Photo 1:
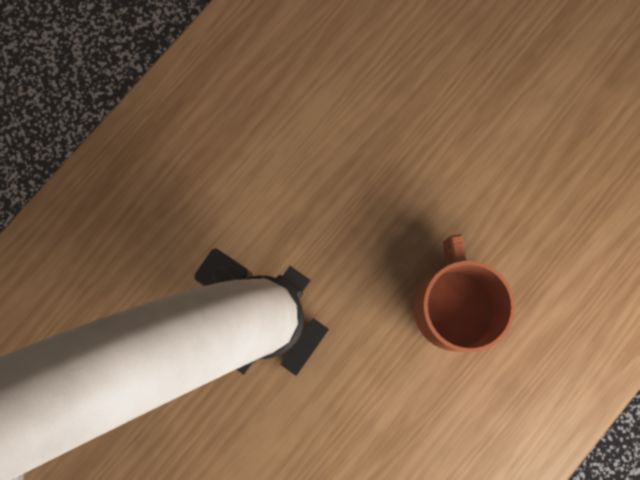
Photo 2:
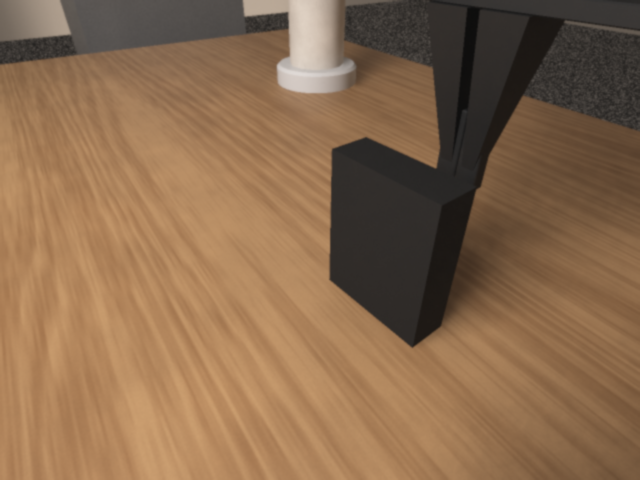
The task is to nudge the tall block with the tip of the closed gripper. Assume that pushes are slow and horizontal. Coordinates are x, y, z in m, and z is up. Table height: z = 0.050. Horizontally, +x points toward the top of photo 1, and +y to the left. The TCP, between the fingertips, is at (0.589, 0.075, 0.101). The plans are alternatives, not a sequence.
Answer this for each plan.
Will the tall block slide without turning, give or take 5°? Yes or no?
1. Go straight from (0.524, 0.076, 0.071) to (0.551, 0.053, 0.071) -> Yes
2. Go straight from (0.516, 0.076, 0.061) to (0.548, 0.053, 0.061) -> Yes
